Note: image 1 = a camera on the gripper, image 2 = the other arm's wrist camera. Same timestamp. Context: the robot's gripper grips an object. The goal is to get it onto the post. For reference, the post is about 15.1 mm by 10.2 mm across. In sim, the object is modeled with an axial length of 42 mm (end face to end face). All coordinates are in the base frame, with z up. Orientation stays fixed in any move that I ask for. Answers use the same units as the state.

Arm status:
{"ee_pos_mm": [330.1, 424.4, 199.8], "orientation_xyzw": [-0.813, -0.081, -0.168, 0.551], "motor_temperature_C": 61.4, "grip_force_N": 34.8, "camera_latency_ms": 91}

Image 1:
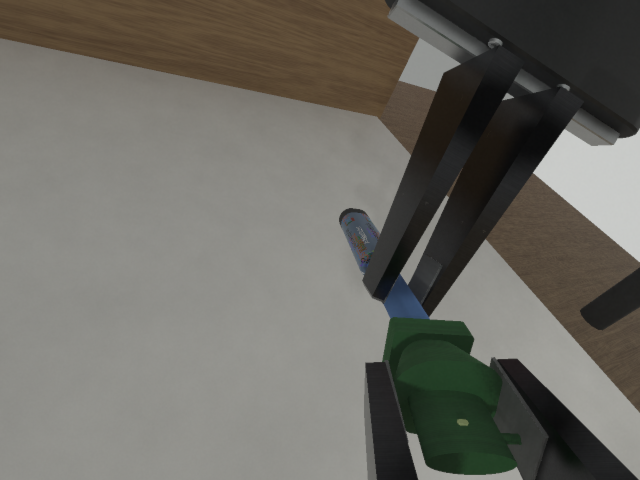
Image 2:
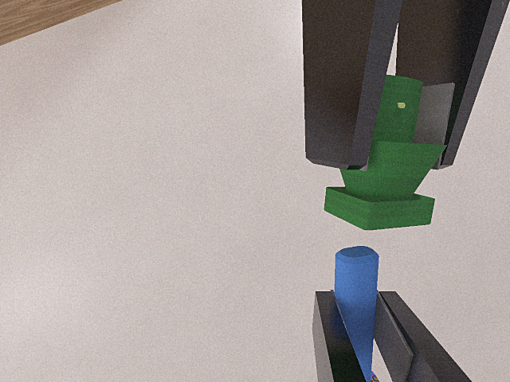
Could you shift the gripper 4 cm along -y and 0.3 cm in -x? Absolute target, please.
[327.1, 384.4, 199.8]
